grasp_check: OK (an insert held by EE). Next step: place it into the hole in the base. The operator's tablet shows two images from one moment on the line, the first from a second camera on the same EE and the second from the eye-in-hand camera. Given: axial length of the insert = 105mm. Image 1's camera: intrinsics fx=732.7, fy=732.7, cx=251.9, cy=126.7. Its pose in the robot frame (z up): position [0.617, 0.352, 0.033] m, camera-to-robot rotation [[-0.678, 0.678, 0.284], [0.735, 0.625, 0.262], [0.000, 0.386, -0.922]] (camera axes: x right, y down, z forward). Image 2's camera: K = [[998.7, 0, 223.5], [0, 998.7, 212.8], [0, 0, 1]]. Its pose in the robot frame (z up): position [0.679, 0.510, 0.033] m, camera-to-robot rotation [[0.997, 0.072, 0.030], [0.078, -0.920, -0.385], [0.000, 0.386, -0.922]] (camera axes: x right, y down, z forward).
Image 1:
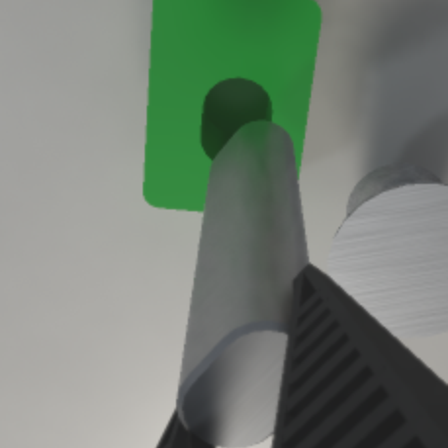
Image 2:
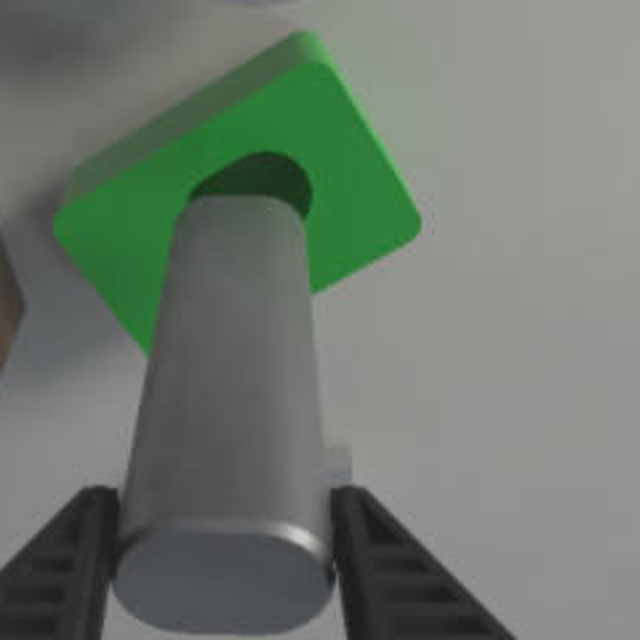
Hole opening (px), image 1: [236, 124]
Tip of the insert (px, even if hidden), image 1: [251, 161]
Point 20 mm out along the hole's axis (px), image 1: [234, 147]
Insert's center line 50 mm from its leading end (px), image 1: [250, 239]
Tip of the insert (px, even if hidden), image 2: [238, 234]
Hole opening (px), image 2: [247, 205]
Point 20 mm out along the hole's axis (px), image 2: [249, 238]
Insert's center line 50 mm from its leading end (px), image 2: [232, 354]
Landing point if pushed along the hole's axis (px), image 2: [237, 188]
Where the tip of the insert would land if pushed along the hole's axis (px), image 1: [251, 126]
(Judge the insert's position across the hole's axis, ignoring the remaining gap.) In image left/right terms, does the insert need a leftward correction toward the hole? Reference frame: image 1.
Yes
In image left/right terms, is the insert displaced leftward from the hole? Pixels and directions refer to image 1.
No
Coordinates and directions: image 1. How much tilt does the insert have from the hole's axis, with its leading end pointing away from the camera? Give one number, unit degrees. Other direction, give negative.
3
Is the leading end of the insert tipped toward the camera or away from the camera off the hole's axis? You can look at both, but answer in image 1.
Away
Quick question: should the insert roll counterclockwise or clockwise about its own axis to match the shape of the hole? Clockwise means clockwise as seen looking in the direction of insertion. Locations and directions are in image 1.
Counterclockwise
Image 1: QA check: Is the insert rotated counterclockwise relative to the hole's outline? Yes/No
No
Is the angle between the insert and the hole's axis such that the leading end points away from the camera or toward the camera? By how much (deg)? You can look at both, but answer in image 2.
Toward, 2°
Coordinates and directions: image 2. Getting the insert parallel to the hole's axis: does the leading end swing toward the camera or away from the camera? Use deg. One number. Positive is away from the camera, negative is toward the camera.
2
